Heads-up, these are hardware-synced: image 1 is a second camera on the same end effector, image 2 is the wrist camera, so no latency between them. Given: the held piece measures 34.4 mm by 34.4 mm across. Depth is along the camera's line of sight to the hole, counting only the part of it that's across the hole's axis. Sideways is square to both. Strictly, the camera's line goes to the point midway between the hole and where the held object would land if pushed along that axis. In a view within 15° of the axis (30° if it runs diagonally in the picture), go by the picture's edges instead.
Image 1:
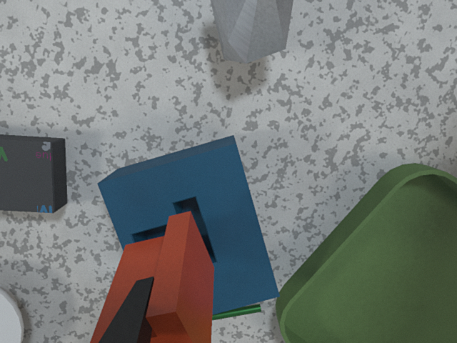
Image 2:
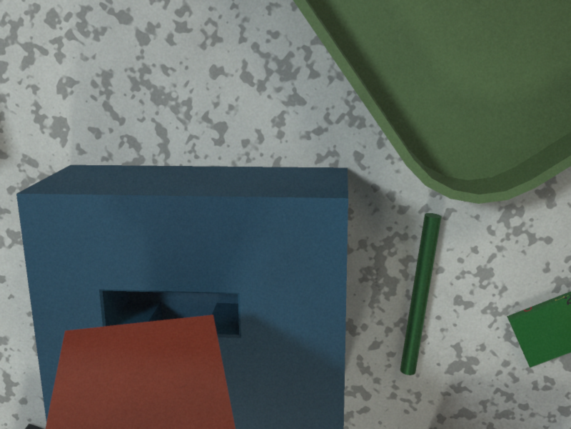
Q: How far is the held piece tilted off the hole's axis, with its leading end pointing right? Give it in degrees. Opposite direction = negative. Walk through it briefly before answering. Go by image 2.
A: Leading end at (146, 382)
10 mm back along its center line: (146, 408)
If it were straight, that would be at (134, 405)
The difference has a component of 12.7 px right
At about 4.31 px/mm, that's 12.7 / 4.31 = 2.9 mm
Its rear end leans asin(2.9 / 10) = 17° that way, so its leading end points left
Answer: -17
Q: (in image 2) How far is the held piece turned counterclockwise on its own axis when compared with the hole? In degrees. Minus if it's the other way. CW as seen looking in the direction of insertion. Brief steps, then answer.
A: Across its leading end, its midline runs from (74, 391) to (216, 374)
Matched to the hole, that would run from (74, 391) to (216, 374)
So it's rolled about 0°
Answer: 0
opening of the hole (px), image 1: (171, 240)
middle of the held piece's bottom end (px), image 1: (167, 248)
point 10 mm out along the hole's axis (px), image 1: (168, 249)
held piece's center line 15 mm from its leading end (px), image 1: (161, 273)
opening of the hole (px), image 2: (172, 355)
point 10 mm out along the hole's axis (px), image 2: (163, 374)
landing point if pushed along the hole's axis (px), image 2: (163, 351)
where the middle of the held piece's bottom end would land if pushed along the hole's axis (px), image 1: (171, 235)
